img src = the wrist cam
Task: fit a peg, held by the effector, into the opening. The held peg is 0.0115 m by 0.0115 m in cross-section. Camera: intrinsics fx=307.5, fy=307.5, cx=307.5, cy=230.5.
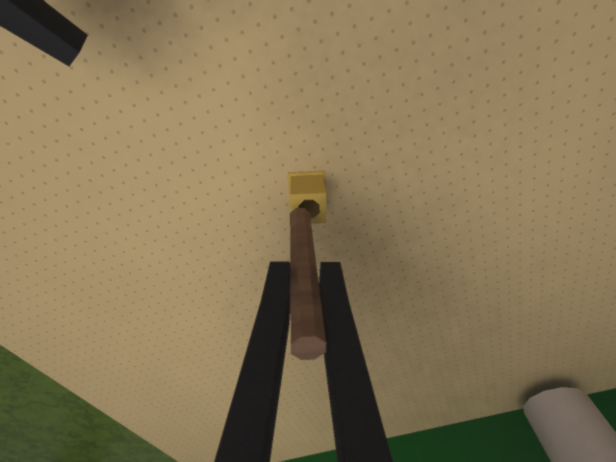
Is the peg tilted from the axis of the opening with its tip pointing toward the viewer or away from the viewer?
away

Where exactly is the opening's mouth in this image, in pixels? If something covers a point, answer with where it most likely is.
(308, 209)

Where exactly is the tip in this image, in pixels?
(299, 216)

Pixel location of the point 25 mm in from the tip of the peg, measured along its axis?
(301, 240)

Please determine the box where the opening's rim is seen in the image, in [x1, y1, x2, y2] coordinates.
[298, 199, 319, 218]

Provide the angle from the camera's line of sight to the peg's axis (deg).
29

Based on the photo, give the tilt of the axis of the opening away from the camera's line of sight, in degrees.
29

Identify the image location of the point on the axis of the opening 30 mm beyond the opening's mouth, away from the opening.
(311, 237)

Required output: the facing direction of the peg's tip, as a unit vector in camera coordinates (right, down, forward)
[-0.05, -0.52, 0.85]

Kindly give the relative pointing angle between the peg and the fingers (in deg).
17

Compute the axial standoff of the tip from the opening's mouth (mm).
8.8

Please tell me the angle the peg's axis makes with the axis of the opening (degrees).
2
